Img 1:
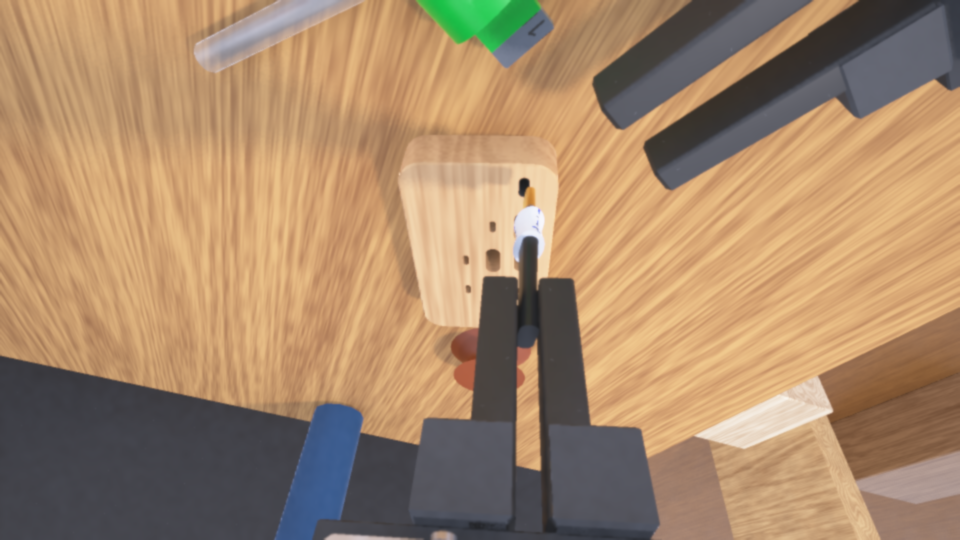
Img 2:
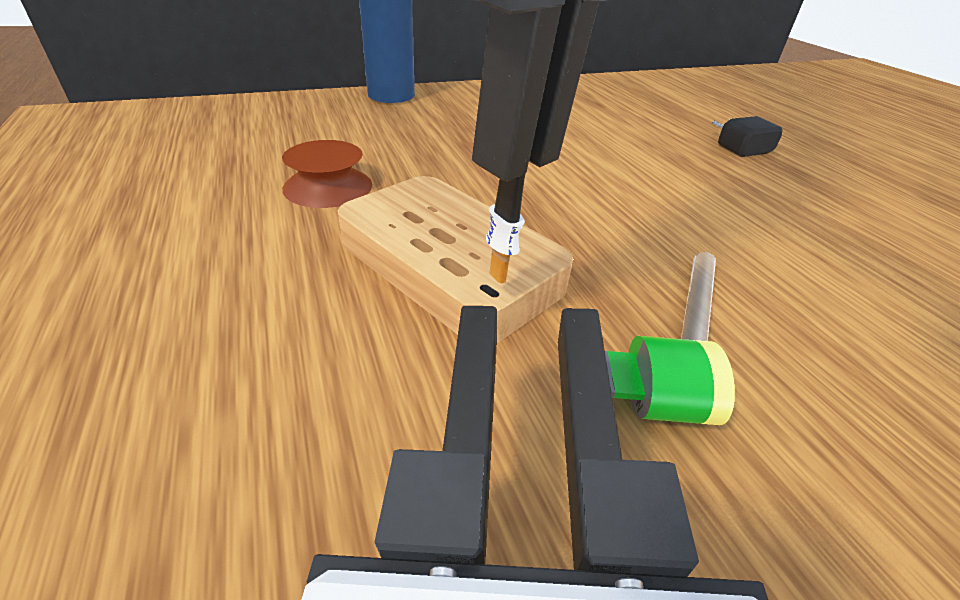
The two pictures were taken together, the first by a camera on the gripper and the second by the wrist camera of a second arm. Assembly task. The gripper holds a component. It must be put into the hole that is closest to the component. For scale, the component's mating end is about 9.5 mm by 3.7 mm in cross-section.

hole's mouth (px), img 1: (524, 187)
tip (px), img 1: (529, 195)
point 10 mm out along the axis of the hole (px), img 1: (524, 203)
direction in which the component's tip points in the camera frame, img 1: [0.08, -0.73, 0.68]
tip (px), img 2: (497, 277)
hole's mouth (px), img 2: (489, 290)
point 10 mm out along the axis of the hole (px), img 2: (491, 272)
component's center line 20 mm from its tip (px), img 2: (503, 237)
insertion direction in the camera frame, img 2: [-0.05, 0.76, 0.65]
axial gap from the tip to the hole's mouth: 11.8 mm
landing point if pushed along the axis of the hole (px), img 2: (495, 298)
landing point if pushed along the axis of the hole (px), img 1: (529, 177)
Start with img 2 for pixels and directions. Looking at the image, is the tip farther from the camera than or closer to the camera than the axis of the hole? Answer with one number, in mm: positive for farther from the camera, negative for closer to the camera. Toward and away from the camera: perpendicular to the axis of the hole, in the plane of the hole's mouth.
-5.0
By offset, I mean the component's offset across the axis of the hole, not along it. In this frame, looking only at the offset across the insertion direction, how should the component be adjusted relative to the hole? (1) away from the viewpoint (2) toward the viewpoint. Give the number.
1
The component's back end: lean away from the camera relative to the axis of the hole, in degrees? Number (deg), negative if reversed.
-1
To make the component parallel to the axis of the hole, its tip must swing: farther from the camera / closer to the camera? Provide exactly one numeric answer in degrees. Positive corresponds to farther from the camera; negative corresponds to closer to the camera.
-1
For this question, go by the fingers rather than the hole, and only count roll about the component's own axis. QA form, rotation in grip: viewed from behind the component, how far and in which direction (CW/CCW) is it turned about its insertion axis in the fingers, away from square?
10° CW
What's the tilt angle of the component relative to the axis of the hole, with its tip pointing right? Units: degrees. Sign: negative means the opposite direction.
-2
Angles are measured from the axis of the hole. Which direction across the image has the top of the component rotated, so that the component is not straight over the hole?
Right
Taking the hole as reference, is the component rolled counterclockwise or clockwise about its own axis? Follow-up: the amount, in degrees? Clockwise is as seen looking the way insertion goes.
10 degrees clockwise
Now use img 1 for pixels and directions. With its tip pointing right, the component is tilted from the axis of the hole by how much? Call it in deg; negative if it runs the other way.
1
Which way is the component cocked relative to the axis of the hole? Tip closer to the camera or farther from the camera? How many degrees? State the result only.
2 degrees farther
